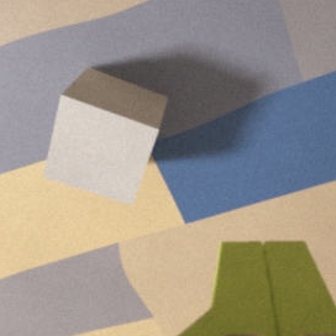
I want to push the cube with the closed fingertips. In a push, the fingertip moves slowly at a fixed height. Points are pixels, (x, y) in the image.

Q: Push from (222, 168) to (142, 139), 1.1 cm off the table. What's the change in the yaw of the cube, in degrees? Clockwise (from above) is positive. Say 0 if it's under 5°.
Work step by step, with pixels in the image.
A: In the image, it goes mostly left.
The center of mass is at (109, 134). Projected to the push's height, it's at (112, 129).
The push's line passes through the center of mass.
Pushing left, through the center of mass, slides it with almost no turn.
Answer: 0
